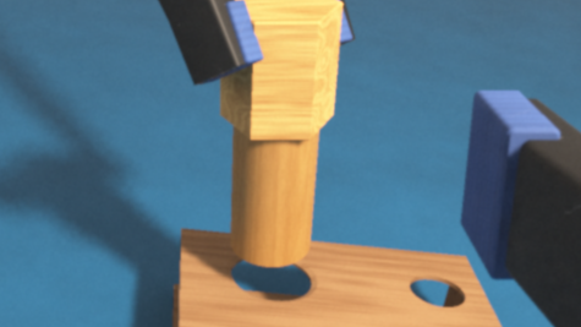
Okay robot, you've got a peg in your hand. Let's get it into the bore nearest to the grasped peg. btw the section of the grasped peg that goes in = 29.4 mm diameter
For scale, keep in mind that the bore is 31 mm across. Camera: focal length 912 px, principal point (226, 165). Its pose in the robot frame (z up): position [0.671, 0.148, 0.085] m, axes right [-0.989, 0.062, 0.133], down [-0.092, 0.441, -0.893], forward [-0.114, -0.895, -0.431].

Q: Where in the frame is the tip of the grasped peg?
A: (270, 242)
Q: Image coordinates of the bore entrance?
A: (271, 275)
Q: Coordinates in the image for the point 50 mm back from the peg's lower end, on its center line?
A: (276, 123)
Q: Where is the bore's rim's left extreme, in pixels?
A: (231, 267)
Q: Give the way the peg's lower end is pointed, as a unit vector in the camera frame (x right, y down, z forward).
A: [-0.01, 0.85, 0.53]
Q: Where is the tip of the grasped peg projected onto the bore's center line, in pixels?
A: (278, 238)
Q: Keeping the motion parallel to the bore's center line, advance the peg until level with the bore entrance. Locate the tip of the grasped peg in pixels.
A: (263, 279)
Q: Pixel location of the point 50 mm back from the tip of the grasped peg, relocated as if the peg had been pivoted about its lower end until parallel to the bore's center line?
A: (292, 118)
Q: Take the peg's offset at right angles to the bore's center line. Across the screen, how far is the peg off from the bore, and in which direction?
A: 2.8 mm to the left
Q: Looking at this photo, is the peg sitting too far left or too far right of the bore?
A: It's sitting too far left.
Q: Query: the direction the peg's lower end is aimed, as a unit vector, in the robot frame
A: [-0.12, -0.10, -0.99]
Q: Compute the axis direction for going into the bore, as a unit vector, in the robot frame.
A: [0.00, 0.00, -1.00]
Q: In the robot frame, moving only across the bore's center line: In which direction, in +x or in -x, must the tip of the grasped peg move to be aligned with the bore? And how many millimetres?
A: -x, 3.5 mm
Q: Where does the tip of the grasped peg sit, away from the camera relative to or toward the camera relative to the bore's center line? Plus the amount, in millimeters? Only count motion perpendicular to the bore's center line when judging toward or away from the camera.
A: Toward, 3.8 mm
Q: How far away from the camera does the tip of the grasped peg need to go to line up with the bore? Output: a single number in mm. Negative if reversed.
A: 3.8
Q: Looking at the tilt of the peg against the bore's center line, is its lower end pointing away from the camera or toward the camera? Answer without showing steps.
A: Away
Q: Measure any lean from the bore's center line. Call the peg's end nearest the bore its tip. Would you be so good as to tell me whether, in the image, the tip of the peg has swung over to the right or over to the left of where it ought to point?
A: It has swung 6° over to the right.
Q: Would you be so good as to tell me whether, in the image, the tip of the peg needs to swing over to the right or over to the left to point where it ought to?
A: It needs to swing 6° over to the left.
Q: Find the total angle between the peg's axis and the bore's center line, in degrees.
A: 9°
